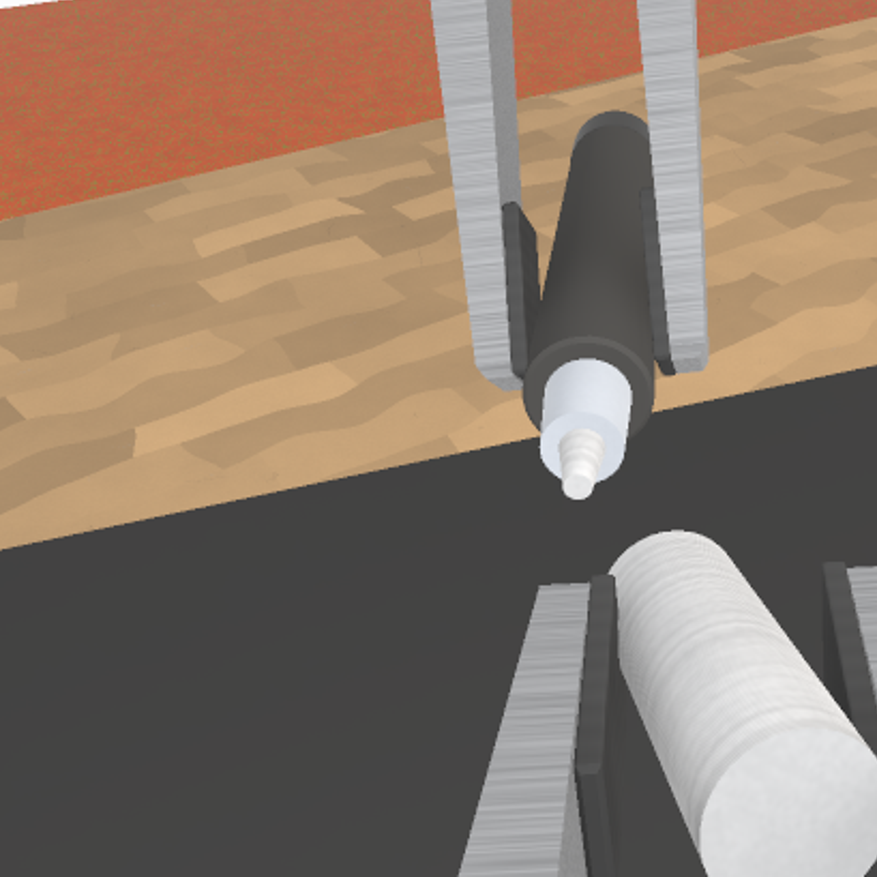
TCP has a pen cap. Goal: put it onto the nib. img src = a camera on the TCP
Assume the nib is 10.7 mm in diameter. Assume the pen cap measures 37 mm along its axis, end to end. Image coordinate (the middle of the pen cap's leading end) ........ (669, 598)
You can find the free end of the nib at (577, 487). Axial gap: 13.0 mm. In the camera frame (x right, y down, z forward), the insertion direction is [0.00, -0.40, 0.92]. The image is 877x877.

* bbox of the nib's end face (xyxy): [562, 474, 592, 499]
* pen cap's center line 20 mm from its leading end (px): (728, 701)
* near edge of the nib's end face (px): (578, 474)
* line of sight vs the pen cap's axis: 28°
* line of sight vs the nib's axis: 35°
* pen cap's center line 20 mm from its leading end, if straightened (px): (670, 757)
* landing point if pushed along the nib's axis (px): (669, 518)
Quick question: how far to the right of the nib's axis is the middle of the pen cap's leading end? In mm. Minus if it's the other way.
10.0
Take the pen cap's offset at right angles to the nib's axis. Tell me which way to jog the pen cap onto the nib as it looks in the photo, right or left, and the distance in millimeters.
Left, 10.0 millimeters
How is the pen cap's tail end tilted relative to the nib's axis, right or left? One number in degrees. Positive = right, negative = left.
13
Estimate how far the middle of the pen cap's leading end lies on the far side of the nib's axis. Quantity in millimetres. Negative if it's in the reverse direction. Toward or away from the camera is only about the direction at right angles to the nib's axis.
3.5
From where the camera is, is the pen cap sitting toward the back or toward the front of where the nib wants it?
back
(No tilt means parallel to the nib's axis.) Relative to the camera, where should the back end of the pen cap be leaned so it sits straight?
Away from the camera
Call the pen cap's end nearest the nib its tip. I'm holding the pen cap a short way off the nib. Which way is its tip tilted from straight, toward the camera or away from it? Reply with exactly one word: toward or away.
away
